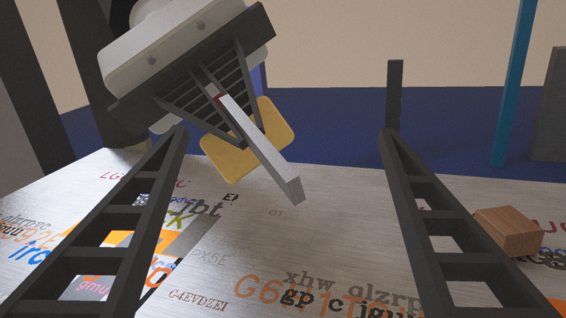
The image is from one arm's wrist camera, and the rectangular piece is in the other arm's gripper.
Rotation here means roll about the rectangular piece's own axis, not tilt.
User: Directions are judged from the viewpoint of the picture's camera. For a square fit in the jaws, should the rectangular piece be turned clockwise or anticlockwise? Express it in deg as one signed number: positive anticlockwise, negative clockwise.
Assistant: 10
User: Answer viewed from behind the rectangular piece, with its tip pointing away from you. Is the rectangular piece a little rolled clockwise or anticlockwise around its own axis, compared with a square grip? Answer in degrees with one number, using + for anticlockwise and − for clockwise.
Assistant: 10
